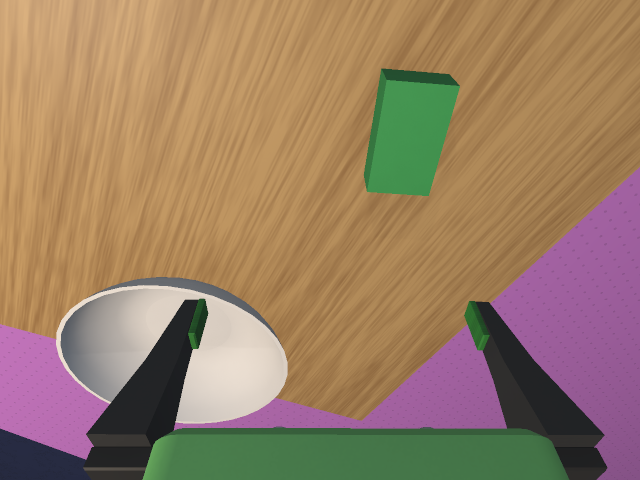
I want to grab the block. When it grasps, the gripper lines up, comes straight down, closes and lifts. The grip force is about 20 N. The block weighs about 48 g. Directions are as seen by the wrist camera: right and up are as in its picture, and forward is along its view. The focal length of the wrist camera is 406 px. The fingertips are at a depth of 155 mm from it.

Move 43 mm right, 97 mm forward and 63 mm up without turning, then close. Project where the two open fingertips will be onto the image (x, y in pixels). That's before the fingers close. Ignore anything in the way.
(320, 178) and (479, 180)

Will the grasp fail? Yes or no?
No
